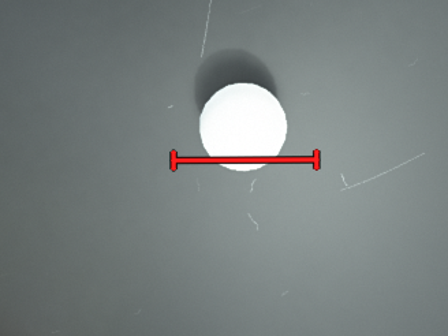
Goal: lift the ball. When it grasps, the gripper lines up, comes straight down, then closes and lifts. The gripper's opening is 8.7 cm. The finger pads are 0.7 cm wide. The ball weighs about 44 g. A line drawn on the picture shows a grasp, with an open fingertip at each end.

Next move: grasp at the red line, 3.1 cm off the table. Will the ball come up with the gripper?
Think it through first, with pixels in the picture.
Open fingertips: (173, 160) and (316, 159)
Way in: clear.
The fingers overlap it by 1.5 cm from their tips.
They meet a corner or a slope.
That's too steep for friction to hold.
Answer: No.
